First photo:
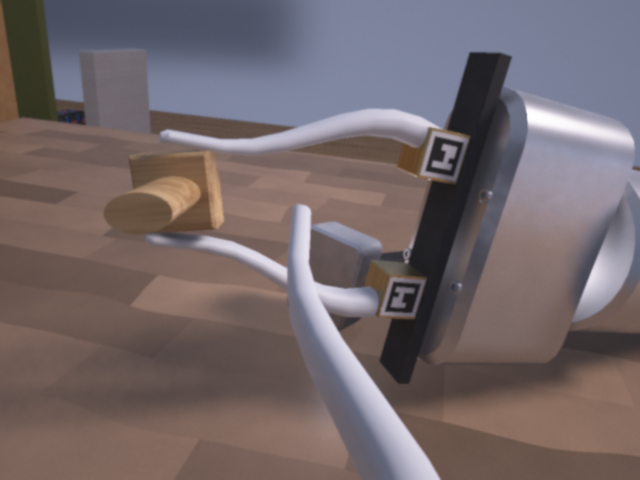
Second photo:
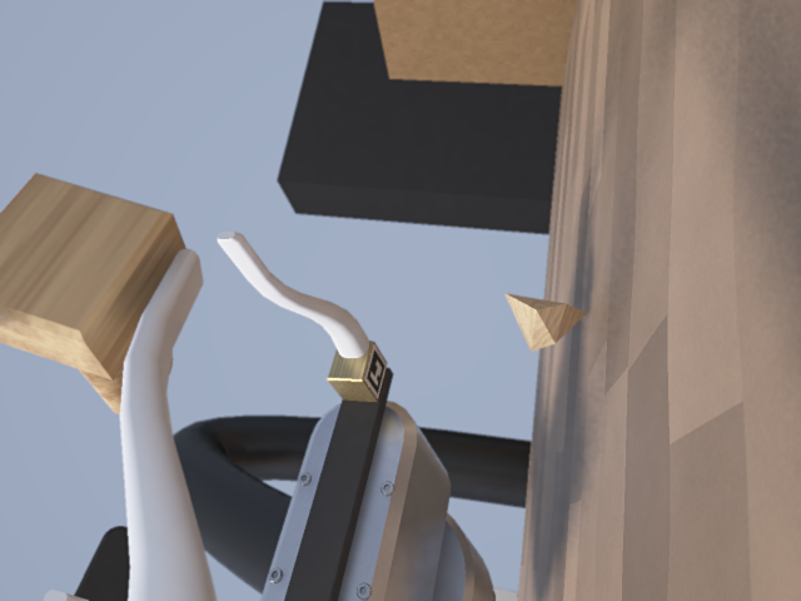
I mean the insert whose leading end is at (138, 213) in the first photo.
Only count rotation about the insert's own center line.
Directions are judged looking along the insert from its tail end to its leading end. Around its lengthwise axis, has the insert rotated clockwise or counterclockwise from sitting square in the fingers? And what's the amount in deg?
16 degrees clockwise
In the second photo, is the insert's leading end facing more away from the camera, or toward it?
away
